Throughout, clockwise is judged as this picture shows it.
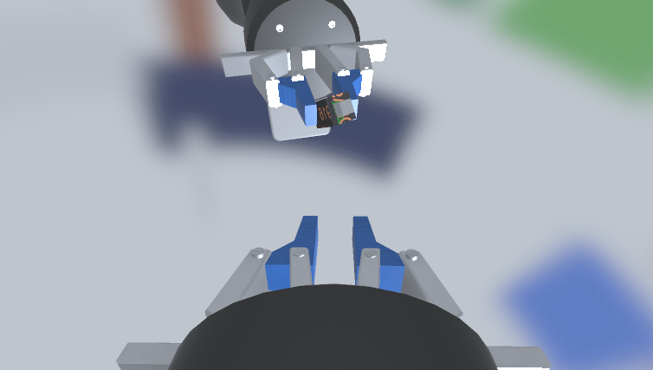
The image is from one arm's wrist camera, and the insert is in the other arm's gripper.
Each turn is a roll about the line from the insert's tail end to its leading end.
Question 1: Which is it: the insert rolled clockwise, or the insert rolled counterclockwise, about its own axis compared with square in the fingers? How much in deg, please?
11 degrees counterclockwise
